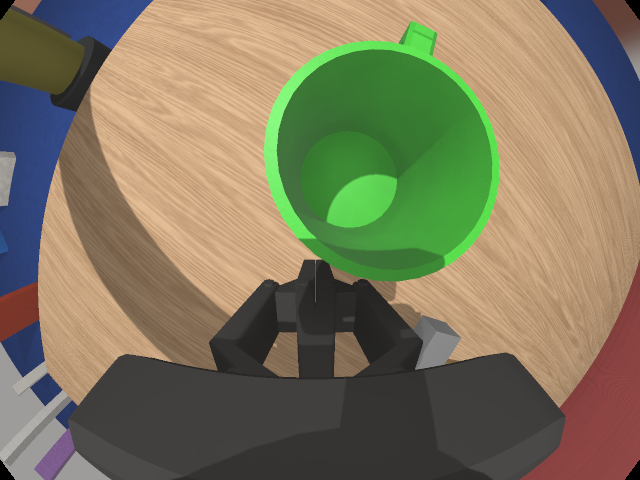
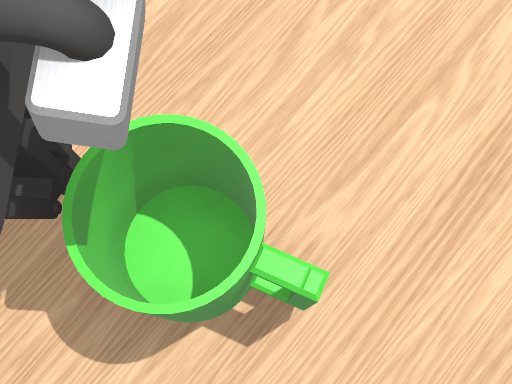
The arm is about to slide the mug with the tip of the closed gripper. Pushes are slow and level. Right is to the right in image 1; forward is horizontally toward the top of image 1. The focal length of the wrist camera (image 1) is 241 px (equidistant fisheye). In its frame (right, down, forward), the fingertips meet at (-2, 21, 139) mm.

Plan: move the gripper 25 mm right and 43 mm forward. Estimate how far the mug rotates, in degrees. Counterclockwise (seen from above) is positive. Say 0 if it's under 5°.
19
